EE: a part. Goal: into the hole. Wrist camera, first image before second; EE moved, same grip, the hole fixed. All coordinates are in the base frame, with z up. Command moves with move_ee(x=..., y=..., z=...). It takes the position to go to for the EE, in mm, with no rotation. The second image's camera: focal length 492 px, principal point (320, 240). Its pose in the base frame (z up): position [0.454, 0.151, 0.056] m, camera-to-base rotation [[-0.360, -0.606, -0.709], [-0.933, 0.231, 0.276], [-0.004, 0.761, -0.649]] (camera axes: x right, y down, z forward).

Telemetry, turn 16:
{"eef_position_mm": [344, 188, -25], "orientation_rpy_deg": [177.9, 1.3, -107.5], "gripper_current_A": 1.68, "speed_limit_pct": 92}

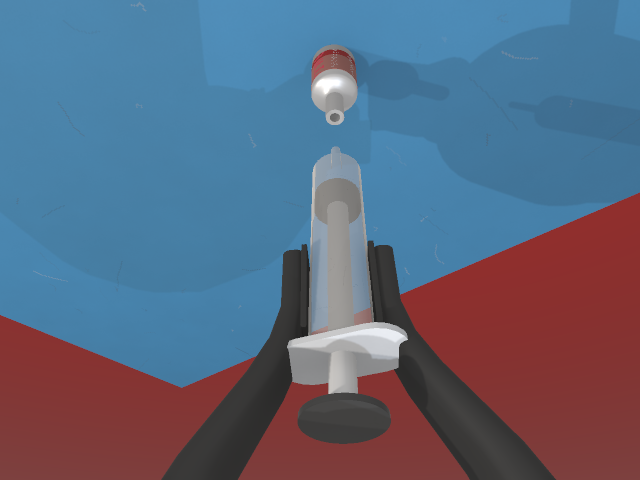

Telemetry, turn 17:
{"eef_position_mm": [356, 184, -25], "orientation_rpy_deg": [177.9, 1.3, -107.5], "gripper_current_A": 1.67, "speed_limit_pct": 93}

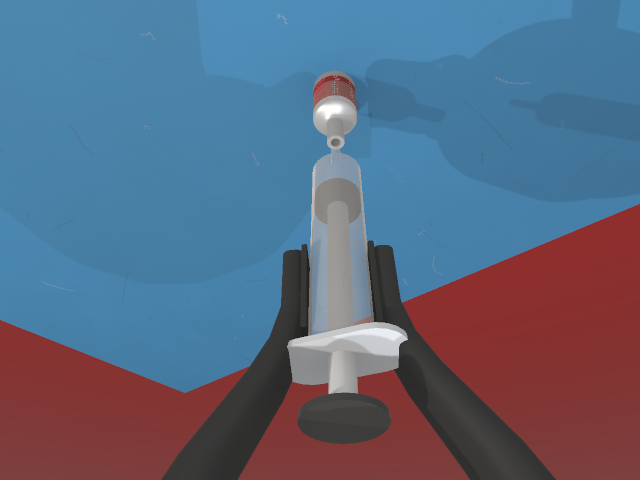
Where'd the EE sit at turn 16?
[344, 188, -25]
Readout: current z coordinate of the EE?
-25 mm
